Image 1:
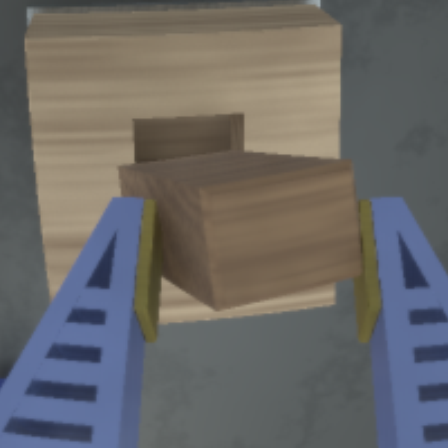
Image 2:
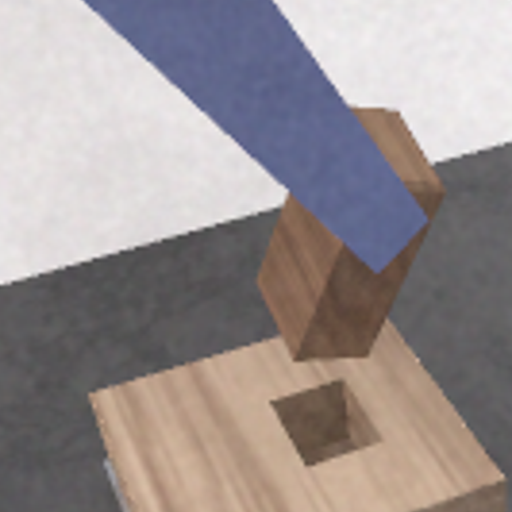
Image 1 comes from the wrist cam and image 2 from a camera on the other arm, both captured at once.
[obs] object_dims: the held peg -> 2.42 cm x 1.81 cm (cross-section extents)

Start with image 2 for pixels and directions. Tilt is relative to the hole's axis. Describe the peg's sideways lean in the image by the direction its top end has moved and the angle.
Right, 22°
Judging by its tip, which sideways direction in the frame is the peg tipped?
Left
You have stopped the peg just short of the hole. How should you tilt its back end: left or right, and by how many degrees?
Left, 22°
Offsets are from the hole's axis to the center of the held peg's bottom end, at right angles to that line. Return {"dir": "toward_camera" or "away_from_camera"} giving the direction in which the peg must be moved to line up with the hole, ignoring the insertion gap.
{"dir": "toward_camera"}
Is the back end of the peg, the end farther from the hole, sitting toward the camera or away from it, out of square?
Toward the camera
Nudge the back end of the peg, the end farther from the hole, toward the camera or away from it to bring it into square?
Away from it
